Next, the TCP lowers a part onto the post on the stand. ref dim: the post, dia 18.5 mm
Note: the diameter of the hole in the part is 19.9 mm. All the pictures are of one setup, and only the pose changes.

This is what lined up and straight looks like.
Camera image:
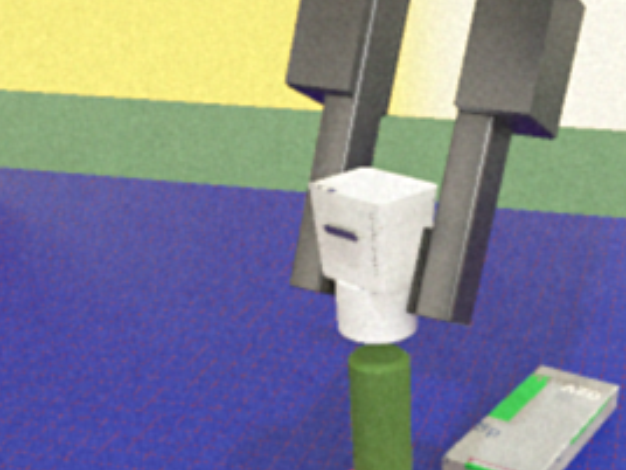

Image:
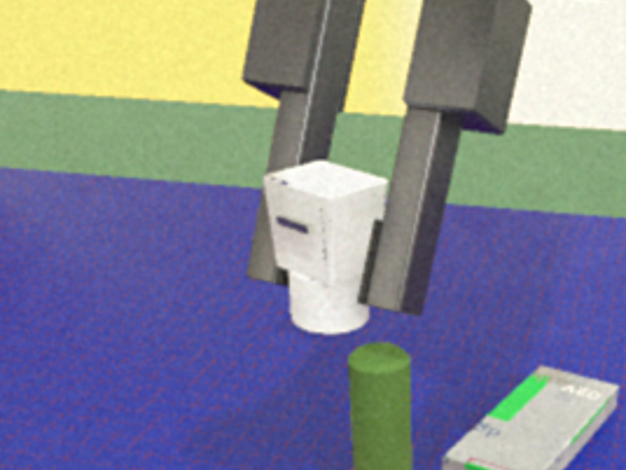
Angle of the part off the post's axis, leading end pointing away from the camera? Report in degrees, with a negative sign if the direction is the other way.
1
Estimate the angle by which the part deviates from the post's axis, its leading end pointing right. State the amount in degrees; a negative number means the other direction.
-1
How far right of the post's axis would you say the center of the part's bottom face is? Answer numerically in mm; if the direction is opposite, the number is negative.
-14
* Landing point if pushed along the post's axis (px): (332, 341)

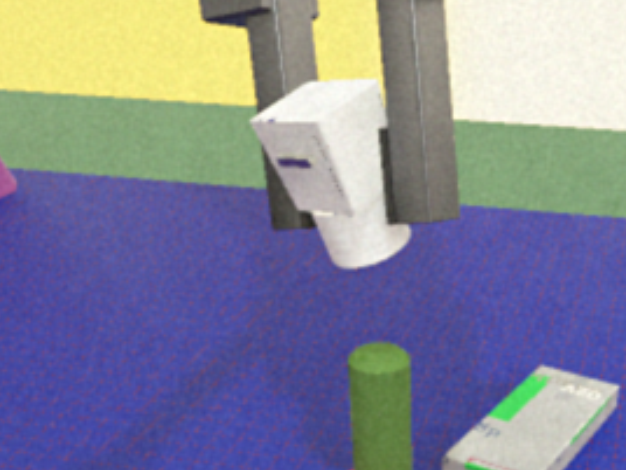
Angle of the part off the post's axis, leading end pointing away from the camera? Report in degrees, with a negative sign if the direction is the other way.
6
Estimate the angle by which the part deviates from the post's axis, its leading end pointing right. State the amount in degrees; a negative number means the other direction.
18
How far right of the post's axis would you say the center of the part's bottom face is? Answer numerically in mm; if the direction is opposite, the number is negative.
-1
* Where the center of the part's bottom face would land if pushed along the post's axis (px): (375, 355)

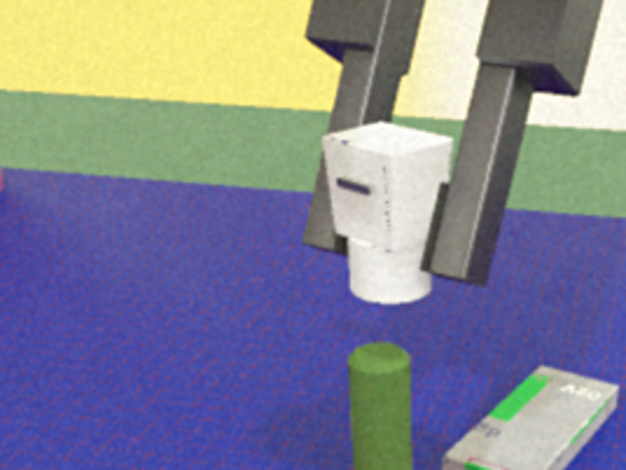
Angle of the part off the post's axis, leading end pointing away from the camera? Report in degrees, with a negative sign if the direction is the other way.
0
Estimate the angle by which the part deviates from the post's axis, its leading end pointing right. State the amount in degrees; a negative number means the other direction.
0
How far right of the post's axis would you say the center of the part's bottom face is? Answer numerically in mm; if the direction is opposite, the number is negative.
4
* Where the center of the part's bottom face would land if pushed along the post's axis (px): (392, 354)

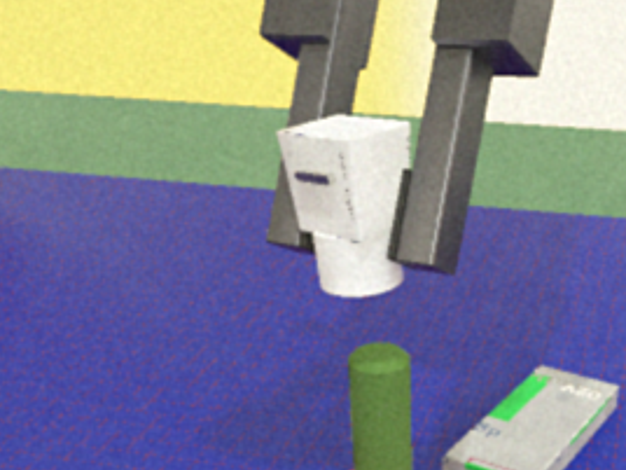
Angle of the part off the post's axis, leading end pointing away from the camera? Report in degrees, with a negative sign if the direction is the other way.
-3
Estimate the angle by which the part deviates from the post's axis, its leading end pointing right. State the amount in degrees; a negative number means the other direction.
4
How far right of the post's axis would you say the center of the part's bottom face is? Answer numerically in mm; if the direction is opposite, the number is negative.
-4
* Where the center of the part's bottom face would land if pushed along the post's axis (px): (365, 360)

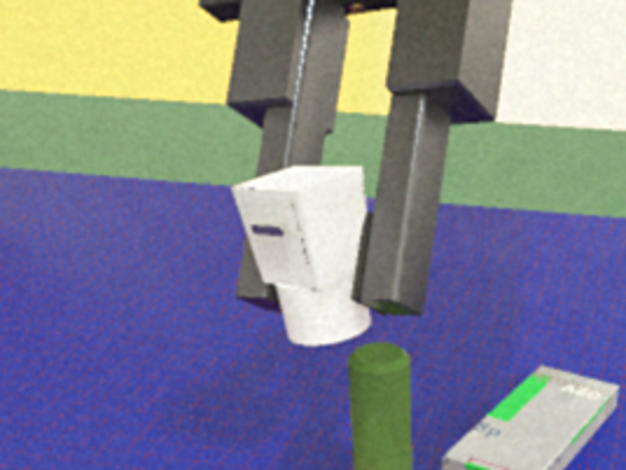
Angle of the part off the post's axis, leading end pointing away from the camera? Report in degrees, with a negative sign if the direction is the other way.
-6
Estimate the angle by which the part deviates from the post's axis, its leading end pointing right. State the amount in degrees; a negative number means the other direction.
8
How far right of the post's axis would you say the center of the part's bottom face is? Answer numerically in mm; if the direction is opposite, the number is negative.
-13
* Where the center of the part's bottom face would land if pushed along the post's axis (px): (332, 373)

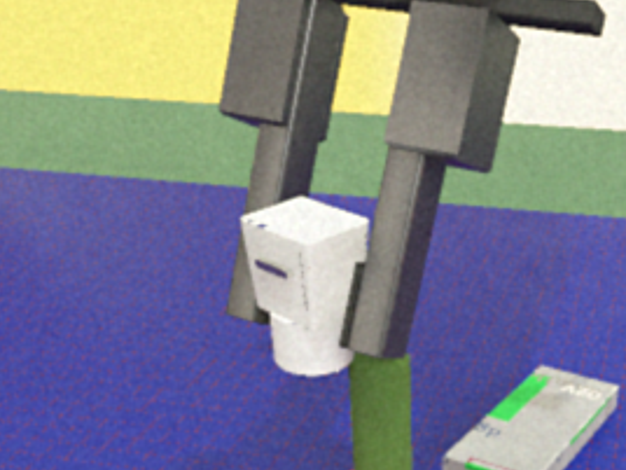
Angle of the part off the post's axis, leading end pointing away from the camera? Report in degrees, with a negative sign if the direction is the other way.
3
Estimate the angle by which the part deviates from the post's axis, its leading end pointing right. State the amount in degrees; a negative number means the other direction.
0
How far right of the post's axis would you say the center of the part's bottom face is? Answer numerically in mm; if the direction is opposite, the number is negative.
-19
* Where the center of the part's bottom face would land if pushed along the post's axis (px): (314, 357)

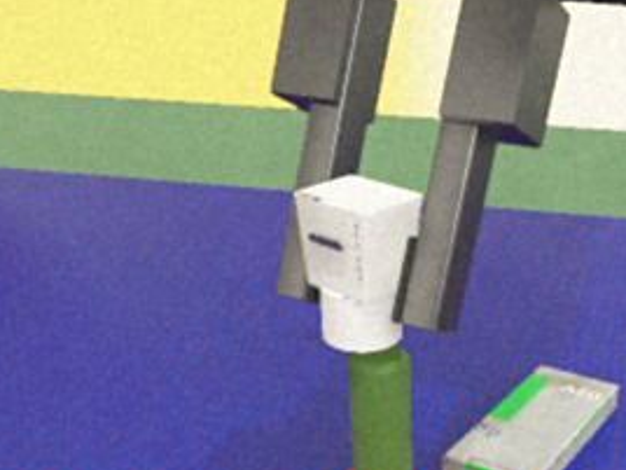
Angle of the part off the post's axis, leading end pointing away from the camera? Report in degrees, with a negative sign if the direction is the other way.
0
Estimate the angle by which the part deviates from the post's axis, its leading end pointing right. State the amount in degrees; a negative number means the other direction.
-1
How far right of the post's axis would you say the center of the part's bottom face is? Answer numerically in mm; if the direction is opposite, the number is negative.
-4
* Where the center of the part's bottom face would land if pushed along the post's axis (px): (363, 354)
